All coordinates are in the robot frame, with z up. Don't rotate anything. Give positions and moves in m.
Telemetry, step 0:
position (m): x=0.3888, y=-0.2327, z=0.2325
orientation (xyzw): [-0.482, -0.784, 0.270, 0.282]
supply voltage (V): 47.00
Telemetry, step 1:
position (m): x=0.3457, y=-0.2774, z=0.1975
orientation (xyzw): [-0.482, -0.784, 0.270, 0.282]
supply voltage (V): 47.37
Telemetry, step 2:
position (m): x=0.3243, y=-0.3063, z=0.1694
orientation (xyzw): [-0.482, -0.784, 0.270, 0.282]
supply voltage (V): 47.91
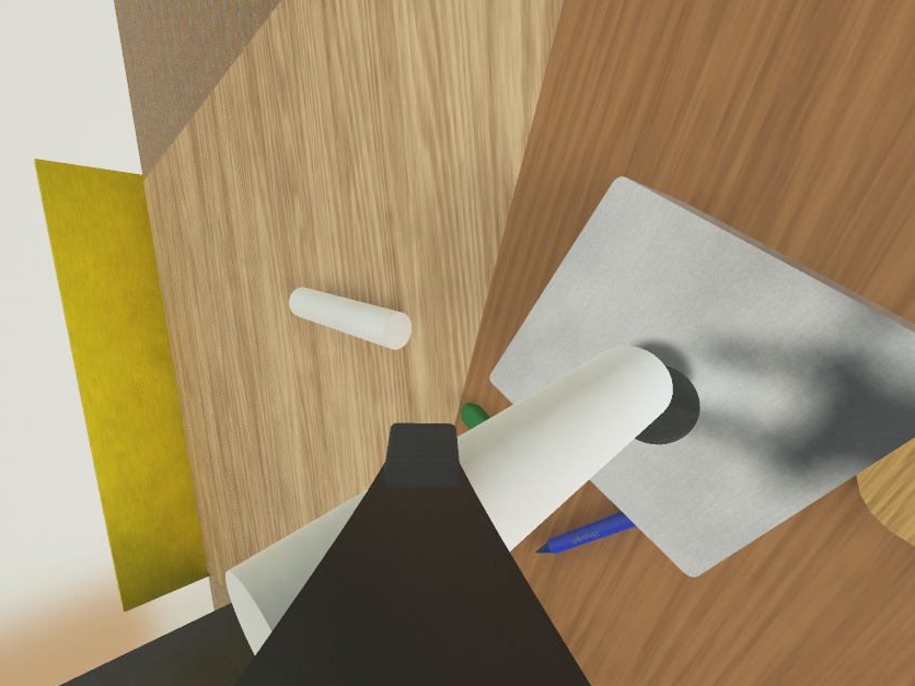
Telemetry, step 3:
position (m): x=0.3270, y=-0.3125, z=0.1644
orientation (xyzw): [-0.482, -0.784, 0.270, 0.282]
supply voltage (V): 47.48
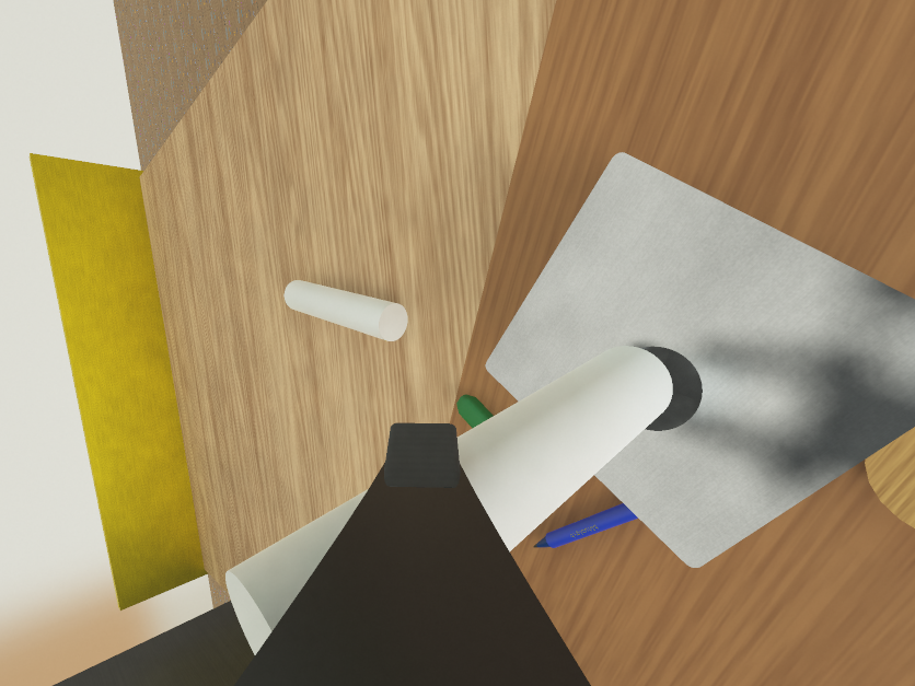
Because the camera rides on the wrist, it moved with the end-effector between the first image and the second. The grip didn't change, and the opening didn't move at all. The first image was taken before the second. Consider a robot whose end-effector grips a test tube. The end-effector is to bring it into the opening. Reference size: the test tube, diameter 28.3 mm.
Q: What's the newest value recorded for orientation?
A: [-0.482, -0.784, 0.270, 0.282]

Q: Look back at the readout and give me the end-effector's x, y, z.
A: x=0.3270, y=-0.3125, z=0.1644

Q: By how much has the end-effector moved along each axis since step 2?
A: x=0.0027, y=-0.0062, z=-0.0050
